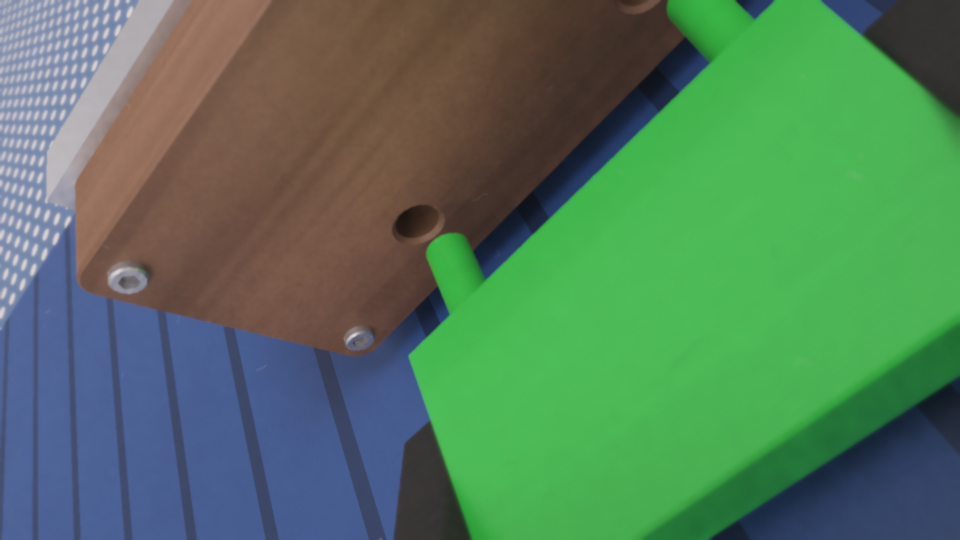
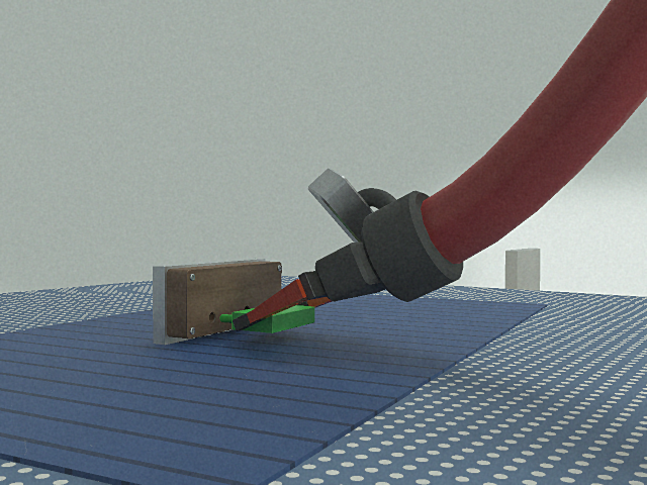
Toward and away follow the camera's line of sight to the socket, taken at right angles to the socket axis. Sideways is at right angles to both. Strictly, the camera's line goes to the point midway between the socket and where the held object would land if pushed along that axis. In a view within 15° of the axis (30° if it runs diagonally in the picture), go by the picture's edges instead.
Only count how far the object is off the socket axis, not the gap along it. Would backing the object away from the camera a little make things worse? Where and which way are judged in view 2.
Yes
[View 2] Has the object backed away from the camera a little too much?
Yes
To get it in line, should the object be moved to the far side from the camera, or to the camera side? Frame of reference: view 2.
To the camera side, 2.7 mm.
